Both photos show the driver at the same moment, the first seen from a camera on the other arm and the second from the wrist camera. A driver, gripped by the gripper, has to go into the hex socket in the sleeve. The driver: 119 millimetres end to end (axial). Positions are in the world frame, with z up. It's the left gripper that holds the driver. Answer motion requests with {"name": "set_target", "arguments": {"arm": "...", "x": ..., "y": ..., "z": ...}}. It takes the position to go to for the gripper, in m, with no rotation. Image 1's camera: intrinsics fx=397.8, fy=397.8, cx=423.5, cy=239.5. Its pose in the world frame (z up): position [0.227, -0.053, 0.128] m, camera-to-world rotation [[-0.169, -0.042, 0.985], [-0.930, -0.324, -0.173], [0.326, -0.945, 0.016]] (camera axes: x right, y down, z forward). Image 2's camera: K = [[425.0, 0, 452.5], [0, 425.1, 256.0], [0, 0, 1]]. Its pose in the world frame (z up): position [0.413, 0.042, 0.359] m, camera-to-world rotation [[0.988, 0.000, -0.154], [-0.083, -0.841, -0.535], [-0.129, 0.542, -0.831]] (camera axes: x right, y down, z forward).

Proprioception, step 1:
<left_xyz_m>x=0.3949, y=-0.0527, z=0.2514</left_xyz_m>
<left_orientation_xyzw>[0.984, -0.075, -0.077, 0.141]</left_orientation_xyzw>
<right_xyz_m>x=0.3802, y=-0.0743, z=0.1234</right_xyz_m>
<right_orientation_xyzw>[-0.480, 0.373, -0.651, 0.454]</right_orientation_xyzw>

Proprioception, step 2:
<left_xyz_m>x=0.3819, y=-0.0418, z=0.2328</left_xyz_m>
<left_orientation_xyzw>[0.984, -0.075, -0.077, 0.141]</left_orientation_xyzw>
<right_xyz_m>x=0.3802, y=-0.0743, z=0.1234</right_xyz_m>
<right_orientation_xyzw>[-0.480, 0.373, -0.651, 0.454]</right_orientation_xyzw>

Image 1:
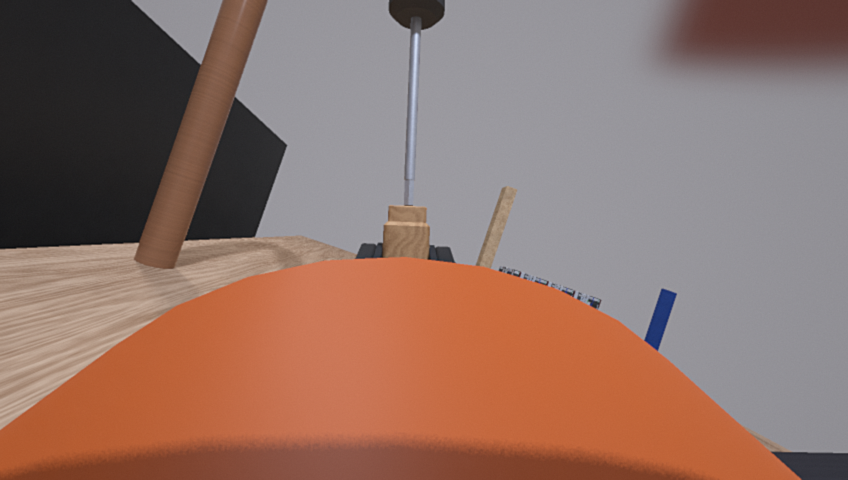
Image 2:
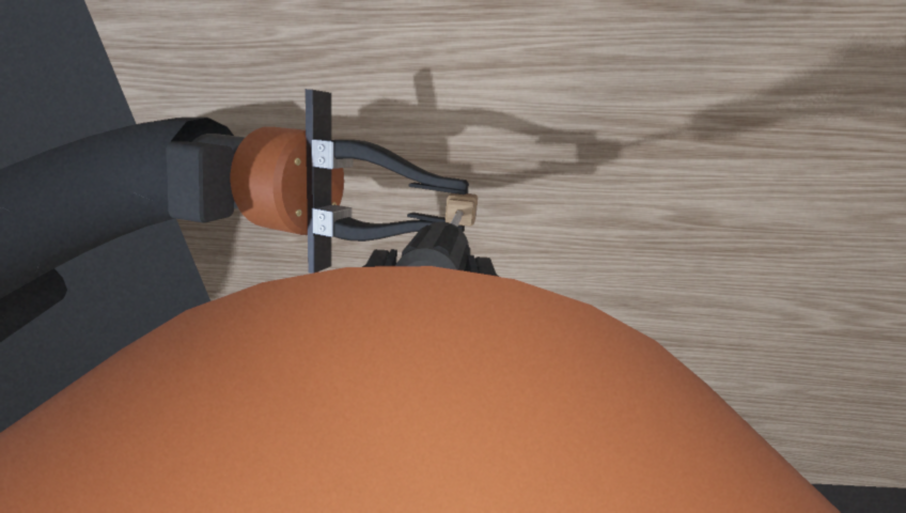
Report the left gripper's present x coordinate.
0.3819
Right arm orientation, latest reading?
[-0.480, 0.373, -0.651, 0.454]
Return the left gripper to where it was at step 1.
{"name": "set_target", "arguments": {"arm": "left", "x": 0.3949, "y": -0.0527, "z": 0.2514}}
